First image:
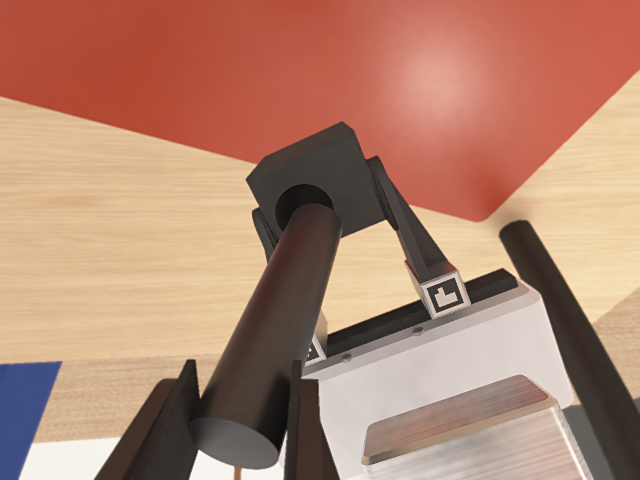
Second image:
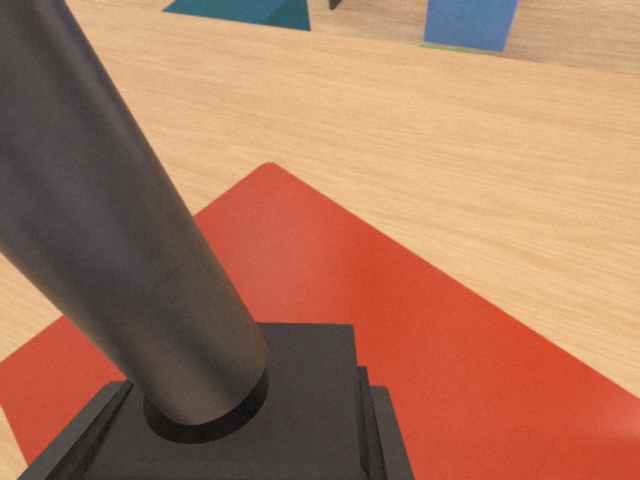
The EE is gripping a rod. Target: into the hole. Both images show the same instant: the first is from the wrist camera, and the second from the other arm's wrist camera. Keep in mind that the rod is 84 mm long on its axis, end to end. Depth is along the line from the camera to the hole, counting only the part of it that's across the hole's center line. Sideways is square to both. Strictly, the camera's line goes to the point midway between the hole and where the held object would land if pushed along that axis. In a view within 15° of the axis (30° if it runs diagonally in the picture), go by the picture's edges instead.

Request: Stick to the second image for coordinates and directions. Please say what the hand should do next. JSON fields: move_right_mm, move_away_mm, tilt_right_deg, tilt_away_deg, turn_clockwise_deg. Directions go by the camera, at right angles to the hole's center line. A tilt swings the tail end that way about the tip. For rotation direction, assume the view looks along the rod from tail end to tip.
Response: {"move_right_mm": -1.5, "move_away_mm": 5.0, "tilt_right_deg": 20, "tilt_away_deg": 2, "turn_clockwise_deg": 0}
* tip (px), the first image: [316, 226]
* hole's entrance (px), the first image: [304, 213]
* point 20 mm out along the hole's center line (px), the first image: [303, 229]
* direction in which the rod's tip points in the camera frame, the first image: [0.20, -0.58, 0.79]
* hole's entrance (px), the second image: [208, 387]
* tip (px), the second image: [213, 367]
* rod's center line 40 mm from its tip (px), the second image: [64, 174]
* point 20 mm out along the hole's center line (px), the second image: [195, 307]
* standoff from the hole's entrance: 9.8 mm
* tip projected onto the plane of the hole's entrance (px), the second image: [219, 405]
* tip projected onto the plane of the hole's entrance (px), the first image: [316, 219]
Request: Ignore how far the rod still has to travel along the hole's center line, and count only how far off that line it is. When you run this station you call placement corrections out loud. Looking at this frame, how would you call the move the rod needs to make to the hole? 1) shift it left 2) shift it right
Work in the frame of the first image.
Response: 1
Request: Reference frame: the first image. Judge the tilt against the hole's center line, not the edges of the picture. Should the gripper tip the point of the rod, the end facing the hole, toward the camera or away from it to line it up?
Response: Away from it
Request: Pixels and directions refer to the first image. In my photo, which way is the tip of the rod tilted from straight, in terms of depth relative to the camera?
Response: Toward the camera
